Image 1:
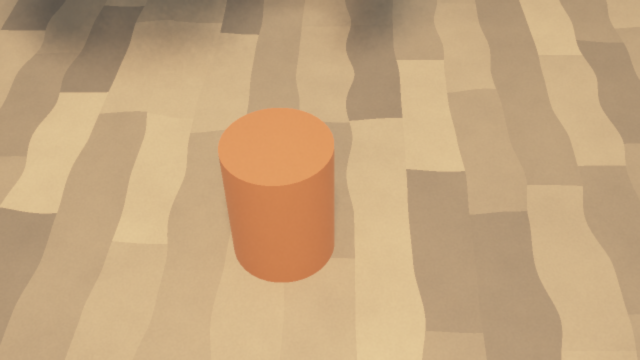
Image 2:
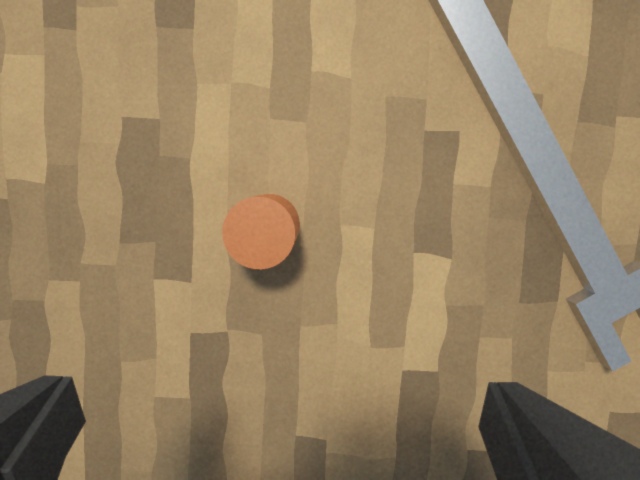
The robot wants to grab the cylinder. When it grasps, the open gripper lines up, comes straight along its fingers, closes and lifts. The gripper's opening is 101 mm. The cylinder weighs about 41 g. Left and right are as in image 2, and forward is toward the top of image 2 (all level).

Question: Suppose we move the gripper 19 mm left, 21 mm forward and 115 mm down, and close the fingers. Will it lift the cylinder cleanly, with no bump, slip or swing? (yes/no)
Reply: no

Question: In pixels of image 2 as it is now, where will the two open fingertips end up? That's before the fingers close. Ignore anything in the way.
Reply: [158, 249] and [365, 251]
